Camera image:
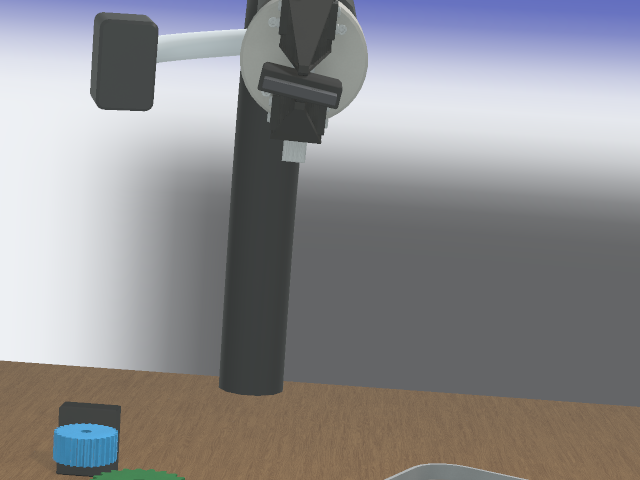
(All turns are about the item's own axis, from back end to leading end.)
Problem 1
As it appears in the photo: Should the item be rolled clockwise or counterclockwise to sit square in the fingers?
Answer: counterclockwise
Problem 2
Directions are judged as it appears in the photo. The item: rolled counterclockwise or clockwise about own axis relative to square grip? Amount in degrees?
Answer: 7.9° clockwise
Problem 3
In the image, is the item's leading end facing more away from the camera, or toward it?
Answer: toward
